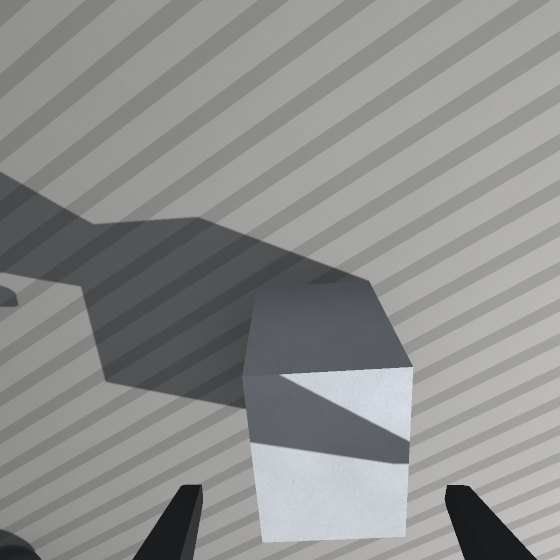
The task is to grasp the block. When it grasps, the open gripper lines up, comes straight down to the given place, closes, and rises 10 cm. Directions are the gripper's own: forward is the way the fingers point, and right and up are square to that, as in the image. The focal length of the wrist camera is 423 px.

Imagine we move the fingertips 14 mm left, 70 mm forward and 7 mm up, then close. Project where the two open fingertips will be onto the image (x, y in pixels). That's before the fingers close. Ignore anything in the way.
[198, 342] and [355, 342]

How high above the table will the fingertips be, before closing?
3 mm

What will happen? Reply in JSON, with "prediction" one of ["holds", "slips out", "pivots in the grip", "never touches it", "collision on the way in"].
{"prediction": "collision on the way in"}
